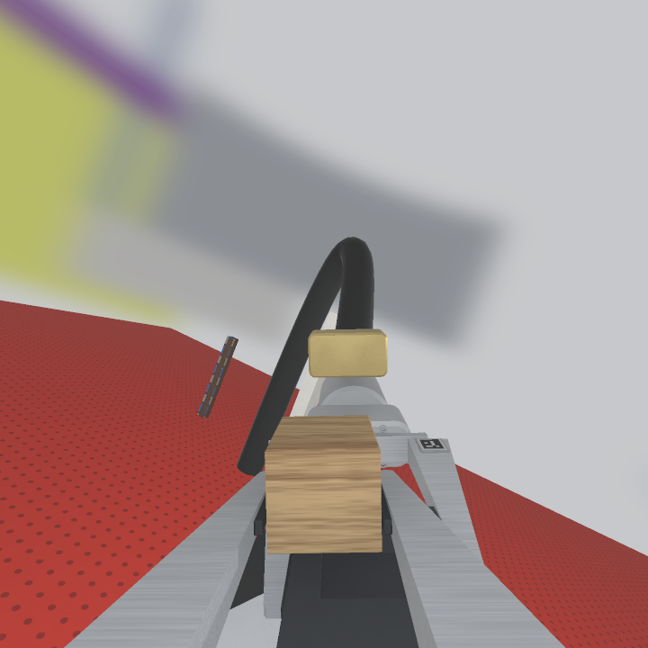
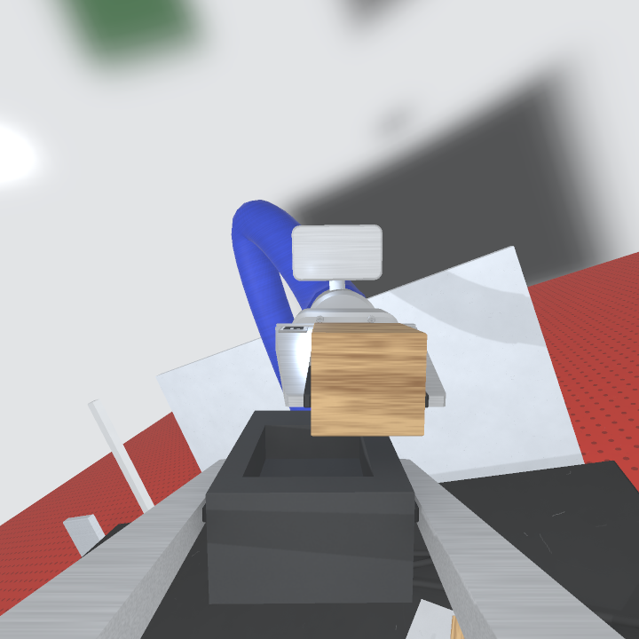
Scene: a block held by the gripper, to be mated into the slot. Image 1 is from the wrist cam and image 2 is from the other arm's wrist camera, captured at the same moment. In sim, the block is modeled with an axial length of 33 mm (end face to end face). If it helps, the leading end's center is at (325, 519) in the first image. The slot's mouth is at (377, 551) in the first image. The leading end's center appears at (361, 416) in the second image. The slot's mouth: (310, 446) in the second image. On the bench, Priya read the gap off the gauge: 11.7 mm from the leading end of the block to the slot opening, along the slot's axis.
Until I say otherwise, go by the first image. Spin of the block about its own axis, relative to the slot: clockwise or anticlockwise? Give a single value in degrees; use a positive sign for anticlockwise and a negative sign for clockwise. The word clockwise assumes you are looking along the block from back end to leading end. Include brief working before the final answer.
Across its leading end, its midline runs from (278, 520) to (373, 519)
Matched to the slot, that would run from (278, 520) to (373, 519)
So it's rolled about 0°
Answer: 0
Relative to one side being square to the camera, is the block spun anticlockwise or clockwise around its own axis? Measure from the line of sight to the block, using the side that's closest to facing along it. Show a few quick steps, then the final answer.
Across its leading end, its midline runs from (278, 520) to (373, 519)
Square to the camera, that would run from (277, 521) to (373, 518)
So it's rolled about 2° clockwise
Answer: Clockwise
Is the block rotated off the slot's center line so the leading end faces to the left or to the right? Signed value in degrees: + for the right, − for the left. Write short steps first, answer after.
Leading end at (325, 519)
30 mm back along its center line: (324, 437)
If it were straight, that would be at (324, 437)
The difference has a component of 0.3 px to the left
At about 2.8 px/mm, that's 0.3 / 2.8 = 0.1 mm
Its back end leans asin(0.1 / 30) = 0° that way
Answer: 0
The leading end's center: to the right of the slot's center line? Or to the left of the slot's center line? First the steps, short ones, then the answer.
Leading end at (325, 519), slot at (377, 551)
Gap along the axis ≈ 11.7 mm
Pushed straight in, it lands at (326, 551)
Its miss has a component of 51.5 px to the left
Scale that way ≈ 2.79 px/mm
Offset = 51.5 / 2.79 = 18.5 mm
Answer: Left
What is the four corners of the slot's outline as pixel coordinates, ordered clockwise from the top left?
(323, 518), (419, 517), (454, 597), (319, 599)
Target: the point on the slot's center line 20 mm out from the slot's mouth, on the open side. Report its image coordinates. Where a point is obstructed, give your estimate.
(377, 496)
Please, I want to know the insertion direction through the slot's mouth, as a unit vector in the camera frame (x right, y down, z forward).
[0.02, 1.00, 0.03]
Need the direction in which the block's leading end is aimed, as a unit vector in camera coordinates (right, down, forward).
[0.02, 1.00, 0.03]
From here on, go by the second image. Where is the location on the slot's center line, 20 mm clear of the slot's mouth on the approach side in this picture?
(310, 393)
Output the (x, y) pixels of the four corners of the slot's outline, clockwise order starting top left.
(265, 425), (359, 424), (373, 476), (242, 477)
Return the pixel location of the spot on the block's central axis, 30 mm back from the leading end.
(362, 334)
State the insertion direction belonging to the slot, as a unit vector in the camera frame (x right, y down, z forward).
[0.00, 1.00, 0.09]
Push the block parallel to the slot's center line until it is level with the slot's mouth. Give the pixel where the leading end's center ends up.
(361, 446)
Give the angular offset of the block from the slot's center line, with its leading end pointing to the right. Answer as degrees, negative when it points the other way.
0
